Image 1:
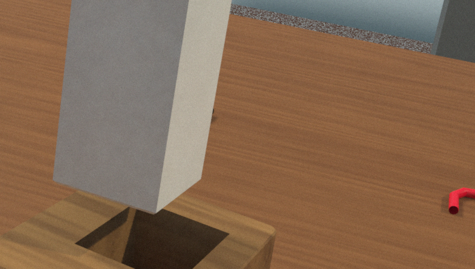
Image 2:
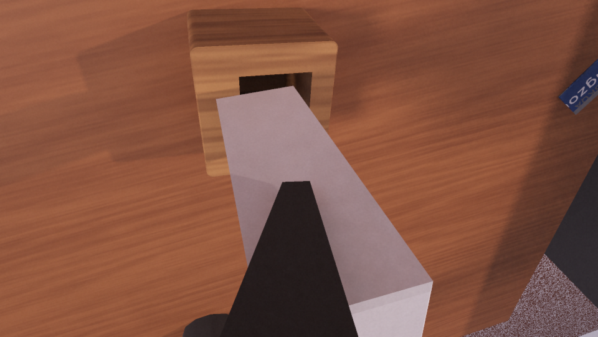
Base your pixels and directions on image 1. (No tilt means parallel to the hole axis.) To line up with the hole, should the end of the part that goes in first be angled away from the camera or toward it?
away
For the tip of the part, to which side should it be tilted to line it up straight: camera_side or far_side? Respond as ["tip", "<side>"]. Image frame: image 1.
["tip", "far_side"]
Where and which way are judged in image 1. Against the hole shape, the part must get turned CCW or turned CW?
CW
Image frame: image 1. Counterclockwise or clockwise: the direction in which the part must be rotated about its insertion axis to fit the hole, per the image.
clockwise
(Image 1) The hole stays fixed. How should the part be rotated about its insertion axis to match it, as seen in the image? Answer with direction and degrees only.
clockwise 6 degrees
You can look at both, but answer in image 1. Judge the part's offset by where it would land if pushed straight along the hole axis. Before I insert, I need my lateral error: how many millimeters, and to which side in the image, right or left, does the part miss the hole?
9.7 mm, left
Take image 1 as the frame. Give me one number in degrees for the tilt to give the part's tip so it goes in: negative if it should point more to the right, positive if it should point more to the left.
-3°
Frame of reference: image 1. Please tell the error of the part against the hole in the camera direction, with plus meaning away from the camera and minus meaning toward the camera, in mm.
+5.7 mm
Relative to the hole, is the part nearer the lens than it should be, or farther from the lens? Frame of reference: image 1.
Farther
